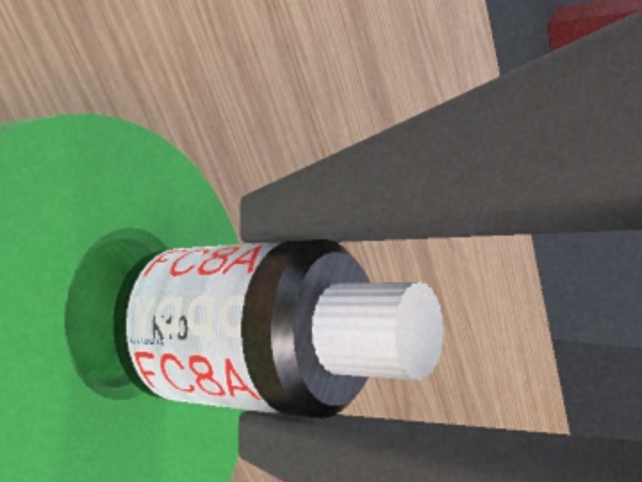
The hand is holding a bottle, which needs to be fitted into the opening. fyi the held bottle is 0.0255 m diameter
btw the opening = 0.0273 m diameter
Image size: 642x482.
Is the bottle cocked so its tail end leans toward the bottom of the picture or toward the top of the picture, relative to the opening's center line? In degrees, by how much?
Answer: 4° up
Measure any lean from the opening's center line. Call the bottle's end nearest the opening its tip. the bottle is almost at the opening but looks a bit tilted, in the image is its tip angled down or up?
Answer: its tip is angled down.
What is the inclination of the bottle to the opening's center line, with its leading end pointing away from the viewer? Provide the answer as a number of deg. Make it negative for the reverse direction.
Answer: 4
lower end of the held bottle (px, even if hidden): (160, 323)
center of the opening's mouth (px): (128, 314)
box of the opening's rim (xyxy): [73, 239, 178, 388]
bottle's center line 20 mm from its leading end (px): (251, 326)
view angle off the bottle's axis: 45°
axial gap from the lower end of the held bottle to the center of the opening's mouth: 7.7 mm
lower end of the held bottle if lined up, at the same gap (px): (160, 318)
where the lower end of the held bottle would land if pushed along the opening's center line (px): (128, 319)
